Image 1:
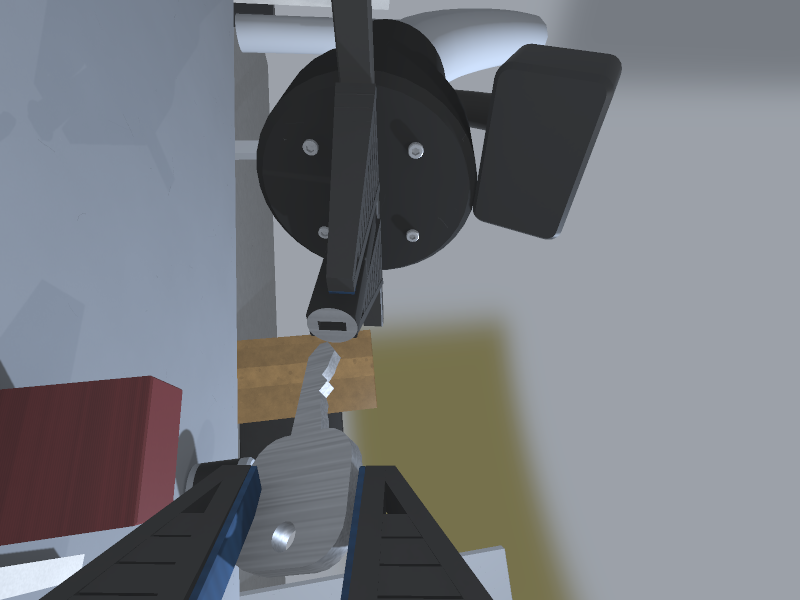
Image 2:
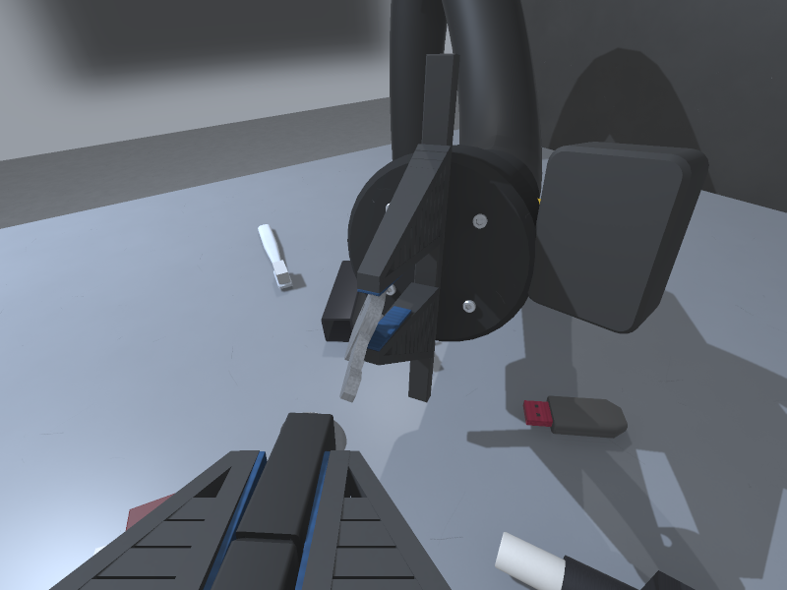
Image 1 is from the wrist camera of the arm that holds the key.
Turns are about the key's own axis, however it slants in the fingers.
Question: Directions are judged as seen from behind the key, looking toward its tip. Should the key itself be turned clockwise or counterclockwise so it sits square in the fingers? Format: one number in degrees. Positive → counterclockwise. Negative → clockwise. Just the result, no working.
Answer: -22
